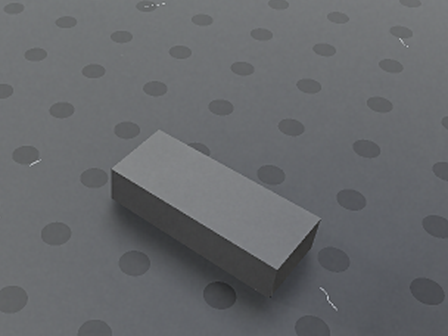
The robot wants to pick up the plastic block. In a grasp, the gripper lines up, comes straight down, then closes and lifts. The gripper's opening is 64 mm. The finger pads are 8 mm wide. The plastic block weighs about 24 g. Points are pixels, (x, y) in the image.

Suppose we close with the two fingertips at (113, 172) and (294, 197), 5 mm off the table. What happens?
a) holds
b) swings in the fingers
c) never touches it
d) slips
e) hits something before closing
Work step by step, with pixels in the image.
Way in: clear.
The fingers overlap it by 10 mm from their tips.
They meet a corner or a slope.
That's too steep for friction to hold.
Answer: d
